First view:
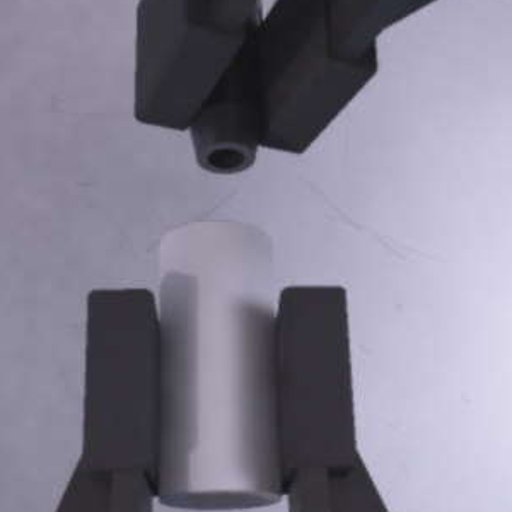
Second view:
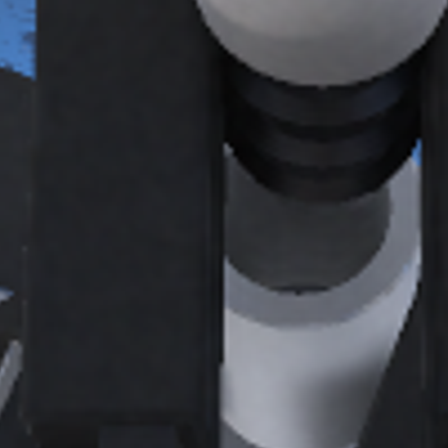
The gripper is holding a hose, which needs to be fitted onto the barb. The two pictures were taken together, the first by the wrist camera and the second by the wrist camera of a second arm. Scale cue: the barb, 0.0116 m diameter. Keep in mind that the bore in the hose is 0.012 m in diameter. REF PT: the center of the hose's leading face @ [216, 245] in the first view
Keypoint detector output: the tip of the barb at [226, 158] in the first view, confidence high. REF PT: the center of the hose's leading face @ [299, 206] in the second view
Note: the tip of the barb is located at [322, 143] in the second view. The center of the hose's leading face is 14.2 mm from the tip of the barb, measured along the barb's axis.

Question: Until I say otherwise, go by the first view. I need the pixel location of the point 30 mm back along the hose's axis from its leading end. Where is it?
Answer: [219, 446]
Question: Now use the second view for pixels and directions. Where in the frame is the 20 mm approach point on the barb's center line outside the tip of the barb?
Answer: [322, 246]
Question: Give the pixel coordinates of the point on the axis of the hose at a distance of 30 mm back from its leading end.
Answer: [303, 330]
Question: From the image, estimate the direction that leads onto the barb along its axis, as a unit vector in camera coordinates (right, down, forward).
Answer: [0.00, -0.35, -0.94]
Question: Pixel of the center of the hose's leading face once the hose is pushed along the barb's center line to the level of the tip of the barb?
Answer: [297, 130]
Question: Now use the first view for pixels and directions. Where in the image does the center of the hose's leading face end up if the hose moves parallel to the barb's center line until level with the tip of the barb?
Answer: [214, 160]
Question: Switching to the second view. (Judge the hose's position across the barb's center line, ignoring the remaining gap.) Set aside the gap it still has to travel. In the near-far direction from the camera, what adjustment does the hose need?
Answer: Move it nearer the camera.
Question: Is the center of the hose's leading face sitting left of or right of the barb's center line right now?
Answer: Left
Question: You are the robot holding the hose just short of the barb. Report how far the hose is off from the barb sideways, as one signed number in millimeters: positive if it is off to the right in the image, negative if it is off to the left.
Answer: -1 mm
